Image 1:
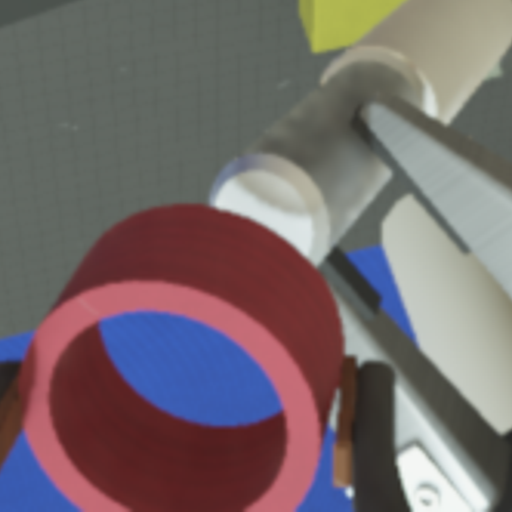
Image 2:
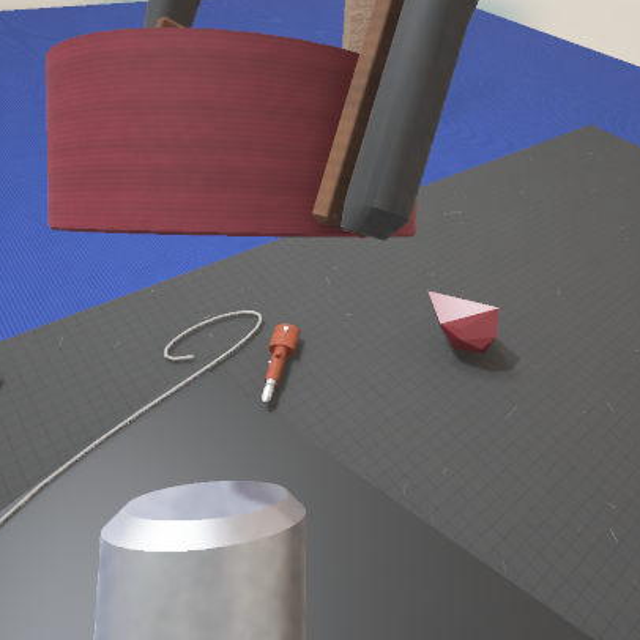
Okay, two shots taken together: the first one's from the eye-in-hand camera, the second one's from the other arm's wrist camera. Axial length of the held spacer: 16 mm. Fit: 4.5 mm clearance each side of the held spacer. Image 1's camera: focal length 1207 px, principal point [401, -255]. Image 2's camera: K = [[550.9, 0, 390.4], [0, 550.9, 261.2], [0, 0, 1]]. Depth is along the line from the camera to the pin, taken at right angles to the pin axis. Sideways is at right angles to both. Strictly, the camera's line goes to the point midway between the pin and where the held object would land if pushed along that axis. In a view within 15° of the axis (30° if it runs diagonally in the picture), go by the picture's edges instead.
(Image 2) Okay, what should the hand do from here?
Tilt the held spacer's tail end 13° to the far side, pivoting on its leading end. Shift the held spacer 5 mm to the far side. Then guide it straight on.
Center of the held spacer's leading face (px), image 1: [206, 329]
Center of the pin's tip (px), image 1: [262, 223]
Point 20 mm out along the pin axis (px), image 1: [200, 287]
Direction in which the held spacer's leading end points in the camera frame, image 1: [0.15, -0.22, 0.96]
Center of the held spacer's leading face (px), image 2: [246, 232]
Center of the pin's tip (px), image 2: [209, 498]
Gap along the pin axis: 29 mm
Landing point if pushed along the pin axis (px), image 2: [240, 506]
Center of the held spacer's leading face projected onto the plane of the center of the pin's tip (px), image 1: [296, 230]
